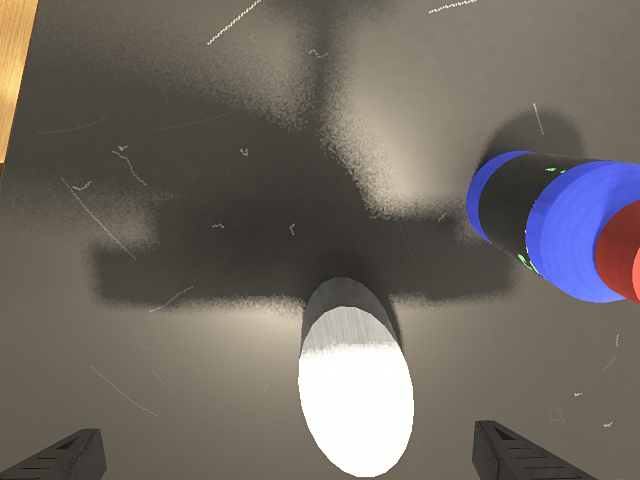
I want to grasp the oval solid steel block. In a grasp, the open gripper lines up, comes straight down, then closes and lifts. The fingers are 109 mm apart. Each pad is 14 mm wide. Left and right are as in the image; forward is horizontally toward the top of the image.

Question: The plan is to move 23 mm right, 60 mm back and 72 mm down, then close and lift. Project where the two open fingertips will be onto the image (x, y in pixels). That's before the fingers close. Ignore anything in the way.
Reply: [236, 444] and [457, 440]

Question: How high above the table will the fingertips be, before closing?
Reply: 9 mm

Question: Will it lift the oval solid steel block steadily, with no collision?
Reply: No
